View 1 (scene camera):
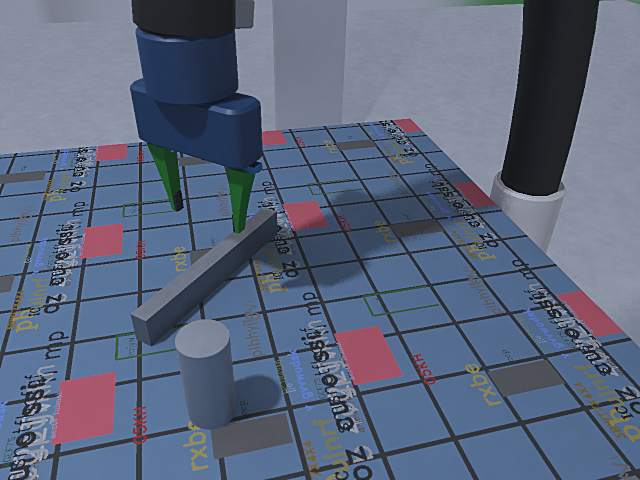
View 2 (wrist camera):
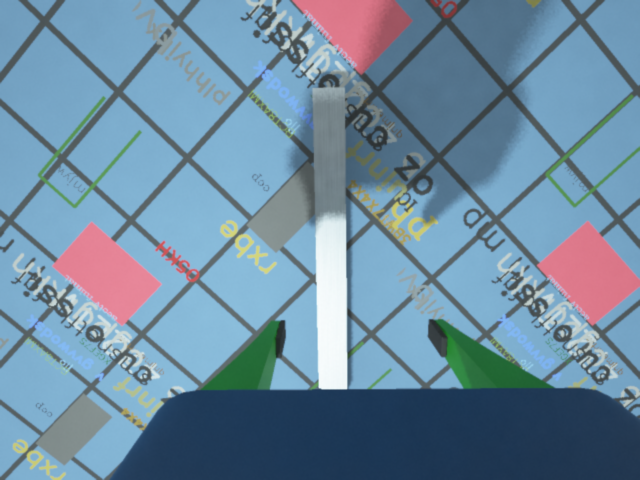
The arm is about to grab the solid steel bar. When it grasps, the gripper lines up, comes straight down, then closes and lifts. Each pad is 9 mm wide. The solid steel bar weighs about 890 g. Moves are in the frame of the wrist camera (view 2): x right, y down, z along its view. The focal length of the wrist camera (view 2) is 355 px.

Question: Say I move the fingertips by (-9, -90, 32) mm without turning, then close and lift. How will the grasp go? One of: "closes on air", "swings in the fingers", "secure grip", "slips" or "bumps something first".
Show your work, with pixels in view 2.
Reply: Open fingertips: (274, 149) and (392, 148)
Their height above the table: 37 mm
Way in: clear.
Between the pads: nothing. They close 6 mm short of it.
Answer: closes on air
